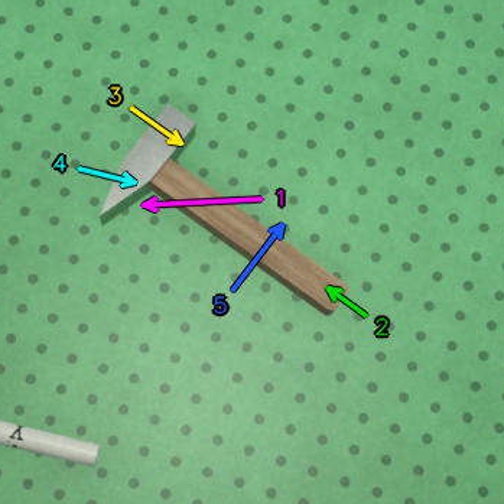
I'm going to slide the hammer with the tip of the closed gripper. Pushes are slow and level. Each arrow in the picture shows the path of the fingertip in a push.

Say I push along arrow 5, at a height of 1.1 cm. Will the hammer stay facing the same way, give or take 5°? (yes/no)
no

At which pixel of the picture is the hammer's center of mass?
[159, 167]

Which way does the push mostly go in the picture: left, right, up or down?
up

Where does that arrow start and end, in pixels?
From [233, 289] to [282, 225]
